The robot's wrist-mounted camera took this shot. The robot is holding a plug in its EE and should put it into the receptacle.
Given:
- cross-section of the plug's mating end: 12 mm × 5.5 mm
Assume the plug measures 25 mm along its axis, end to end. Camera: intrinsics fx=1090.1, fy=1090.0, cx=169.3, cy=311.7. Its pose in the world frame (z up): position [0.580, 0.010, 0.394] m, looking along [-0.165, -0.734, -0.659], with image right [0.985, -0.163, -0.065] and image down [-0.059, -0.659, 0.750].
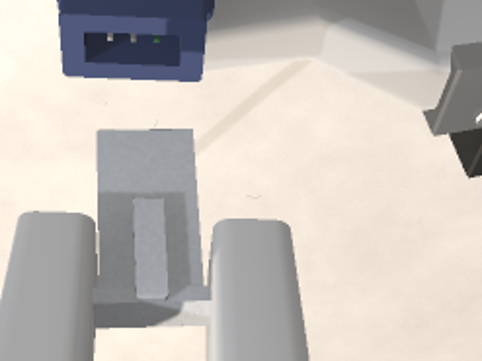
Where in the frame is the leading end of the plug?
(144, 141)
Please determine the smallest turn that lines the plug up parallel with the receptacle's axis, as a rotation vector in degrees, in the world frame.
[1, -4, -1]
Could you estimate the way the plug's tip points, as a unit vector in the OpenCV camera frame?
[-0.05, -0.87, 0.48]
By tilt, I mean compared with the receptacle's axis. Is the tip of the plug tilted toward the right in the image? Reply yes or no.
no
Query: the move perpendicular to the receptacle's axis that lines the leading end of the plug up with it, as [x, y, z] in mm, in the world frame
[-1.2, 3.9, 1.0]
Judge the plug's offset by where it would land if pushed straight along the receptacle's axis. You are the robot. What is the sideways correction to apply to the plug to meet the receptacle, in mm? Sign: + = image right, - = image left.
-2.0 mm
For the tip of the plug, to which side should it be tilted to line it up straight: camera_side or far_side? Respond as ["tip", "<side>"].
["tip", "camera_side"]
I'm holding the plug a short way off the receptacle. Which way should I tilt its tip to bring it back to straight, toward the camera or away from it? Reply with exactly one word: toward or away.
toward
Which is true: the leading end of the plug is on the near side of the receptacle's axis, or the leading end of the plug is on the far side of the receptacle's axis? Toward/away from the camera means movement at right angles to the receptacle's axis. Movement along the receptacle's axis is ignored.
far side
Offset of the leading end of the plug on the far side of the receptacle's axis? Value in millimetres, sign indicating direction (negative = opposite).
3.6
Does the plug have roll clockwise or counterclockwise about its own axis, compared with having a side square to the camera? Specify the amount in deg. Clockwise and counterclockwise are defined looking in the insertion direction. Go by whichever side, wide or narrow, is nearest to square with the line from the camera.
2.1° clockwise
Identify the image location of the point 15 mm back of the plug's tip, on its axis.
(148, 241)
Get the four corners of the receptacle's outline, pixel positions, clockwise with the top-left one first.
(83, 31), (181, 35), (179, 66), (85, 62)
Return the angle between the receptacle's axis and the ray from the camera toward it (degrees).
49.4
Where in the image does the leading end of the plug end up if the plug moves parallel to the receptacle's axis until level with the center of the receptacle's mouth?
(147, 68)
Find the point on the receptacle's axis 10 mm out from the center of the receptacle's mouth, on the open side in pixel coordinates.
(129, 112)
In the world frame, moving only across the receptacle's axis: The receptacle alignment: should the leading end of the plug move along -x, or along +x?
-x
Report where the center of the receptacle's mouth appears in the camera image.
(132, 49)
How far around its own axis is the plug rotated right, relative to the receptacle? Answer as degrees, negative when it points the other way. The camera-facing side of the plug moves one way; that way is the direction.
-0.3
